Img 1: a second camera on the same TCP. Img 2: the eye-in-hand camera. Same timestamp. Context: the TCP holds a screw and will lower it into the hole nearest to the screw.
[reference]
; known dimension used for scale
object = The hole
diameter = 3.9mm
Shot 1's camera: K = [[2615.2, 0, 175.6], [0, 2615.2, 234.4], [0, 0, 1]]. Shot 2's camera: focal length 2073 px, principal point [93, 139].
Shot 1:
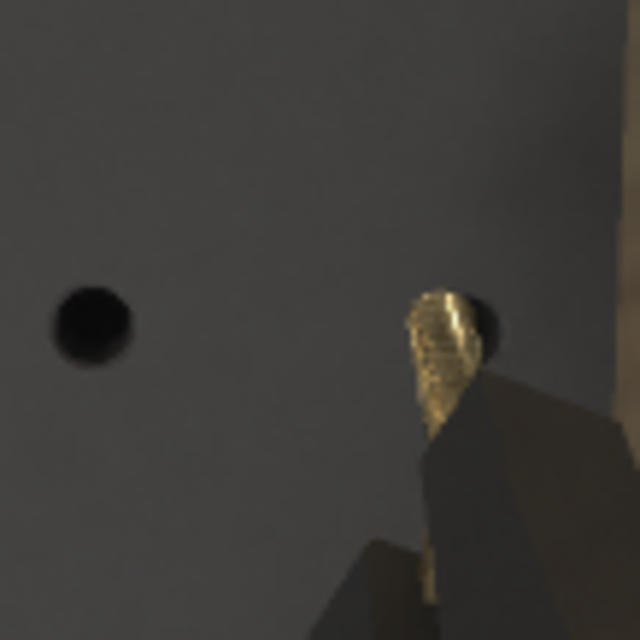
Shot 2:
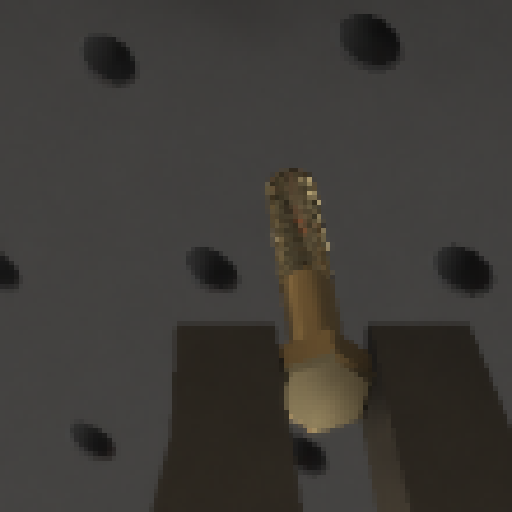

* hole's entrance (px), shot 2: [367, 42]
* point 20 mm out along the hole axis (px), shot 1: [520, 375]
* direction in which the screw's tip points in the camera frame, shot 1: [-0.01, -0.53, 0.85]
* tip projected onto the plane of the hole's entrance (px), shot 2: [355, 75]
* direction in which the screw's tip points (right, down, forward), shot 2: [-0.01, -0.53, 0.85]

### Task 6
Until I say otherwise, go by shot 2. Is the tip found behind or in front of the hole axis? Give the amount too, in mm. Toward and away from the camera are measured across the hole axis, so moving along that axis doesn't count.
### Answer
behind, 3.0 mm

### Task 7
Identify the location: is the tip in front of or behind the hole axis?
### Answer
behind
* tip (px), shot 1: [440, 315]
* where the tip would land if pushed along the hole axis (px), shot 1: [415, 298]
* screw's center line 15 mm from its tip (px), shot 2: [316, 345]
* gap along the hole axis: 10.6 mm
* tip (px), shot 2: [290, 188]
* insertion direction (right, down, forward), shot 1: [-0.01, -0.05, 1.00]
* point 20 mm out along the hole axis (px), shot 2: [238, 264]

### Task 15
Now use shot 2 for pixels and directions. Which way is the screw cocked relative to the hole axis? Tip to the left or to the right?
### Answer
left

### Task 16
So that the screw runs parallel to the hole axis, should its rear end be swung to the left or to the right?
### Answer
left

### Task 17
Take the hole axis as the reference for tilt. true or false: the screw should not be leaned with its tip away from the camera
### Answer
true
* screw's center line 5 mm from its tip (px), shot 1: [450, 377]
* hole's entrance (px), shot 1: [463, 334]
